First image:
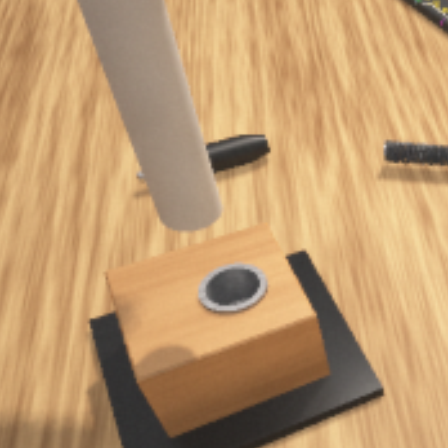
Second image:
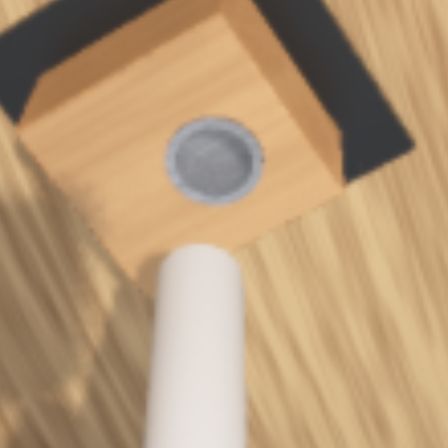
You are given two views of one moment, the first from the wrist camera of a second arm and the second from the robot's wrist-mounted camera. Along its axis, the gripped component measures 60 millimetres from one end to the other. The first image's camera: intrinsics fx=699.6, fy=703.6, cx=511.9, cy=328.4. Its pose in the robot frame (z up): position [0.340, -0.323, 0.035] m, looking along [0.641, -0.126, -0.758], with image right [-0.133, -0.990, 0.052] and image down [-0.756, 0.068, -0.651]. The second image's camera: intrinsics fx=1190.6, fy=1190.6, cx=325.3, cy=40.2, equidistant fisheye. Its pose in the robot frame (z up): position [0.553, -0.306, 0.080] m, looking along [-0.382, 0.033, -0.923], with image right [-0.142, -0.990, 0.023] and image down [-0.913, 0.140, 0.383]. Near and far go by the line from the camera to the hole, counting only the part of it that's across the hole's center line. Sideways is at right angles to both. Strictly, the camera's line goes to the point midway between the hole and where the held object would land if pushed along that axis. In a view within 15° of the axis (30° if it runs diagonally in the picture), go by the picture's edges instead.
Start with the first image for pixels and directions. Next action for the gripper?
Tilt the gripped component's tail end 2.0 deg away from the camera, pivoting on its tip. Shift the gripped component 2.7 mm right and 3.8 mm away from the camera. Then slide it straight in.
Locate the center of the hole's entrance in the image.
(232, 286)
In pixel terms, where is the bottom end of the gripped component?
(191, 211)
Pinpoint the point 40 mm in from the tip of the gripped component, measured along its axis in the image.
(129, 23)
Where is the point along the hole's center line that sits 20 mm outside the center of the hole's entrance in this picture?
(209, 222)
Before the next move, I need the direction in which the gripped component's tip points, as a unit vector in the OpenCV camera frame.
[-0.10, 0.64, 0.76]
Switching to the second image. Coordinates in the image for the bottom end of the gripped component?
(200, 280)
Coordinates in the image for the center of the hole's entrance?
(214, 162)
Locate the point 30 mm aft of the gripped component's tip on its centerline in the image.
(195, 418)
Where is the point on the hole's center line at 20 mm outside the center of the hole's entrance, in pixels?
(206, 227)
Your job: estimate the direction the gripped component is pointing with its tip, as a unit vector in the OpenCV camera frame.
[-0.07, -0.40, 0.92]
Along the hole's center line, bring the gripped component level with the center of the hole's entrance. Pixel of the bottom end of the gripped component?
(211, 187)
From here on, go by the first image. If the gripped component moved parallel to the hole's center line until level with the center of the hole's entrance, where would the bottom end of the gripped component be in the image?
(224, 300)
